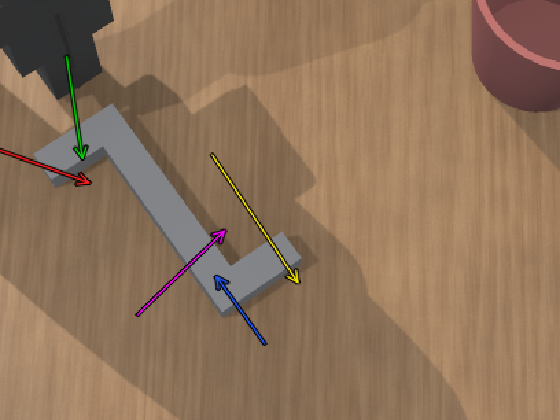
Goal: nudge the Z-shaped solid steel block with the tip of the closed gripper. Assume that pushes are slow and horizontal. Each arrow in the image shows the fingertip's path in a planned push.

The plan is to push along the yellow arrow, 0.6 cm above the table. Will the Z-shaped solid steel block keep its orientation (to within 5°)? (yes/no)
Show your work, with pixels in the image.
The push goes from (212, 154) to (297, 282).
In the image, it goes mostly down.
The center of mass is at (166, 209).
The push's line passes right of the center of mass.
Pushing down, right of the center of mass, turns it clockwise.
Answer: no
